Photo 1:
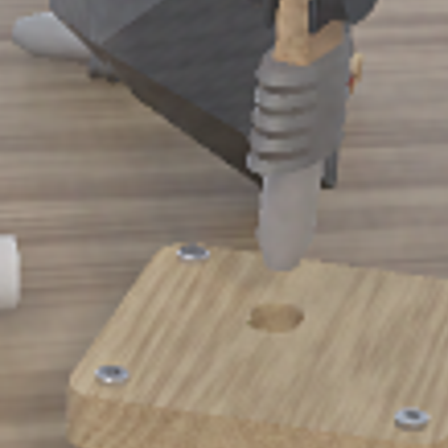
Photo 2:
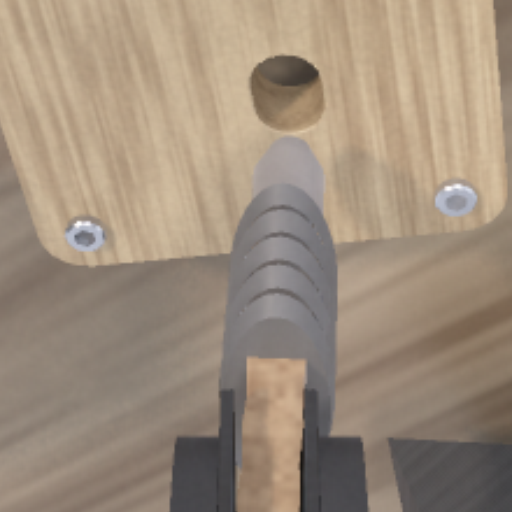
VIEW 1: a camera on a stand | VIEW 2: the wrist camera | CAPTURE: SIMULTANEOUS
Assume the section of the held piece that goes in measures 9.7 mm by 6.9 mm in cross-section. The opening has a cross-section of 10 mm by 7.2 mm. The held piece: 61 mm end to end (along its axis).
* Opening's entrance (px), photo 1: (275, 317)
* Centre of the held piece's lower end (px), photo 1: (282, 264)
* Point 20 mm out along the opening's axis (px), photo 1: (284, 181)
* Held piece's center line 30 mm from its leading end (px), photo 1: (307, 57)
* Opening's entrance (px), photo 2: (287, 95)
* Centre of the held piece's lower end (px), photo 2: (290, 156)
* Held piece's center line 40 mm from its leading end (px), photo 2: (271, 502)
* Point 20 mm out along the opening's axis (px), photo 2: (285, 231)
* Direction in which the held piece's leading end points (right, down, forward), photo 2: [0.06, -0.69, 0.72]
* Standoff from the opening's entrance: 6.9 mm
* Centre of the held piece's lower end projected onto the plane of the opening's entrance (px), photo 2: (290, 112)
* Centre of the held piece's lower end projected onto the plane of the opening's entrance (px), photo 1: (279, 311)
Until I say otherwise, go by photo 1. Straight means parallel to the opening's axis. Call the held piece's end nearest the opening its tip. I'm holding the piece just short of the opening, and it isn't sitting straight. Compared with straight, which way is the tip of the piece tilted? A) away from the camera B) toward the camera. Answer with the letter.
B
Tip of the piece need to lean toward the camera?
No
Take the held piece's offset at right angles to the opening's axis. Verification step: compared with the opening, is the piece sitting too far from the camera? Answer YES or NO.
YES
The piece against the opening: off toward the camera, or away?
away
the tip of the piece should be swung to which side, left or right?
right
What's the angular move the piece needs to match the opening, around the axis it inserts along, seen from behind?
9 degrees counterclockwise
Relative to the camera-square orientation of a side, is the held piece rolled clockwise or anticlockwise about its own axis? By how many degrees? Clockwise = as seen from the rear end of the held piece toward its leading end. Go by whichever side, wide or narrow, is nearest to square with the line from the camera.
Unclear from this view: somewhere between 39 degrees clockwise and 12 degrees clockwise. A closer look or another angle would help.
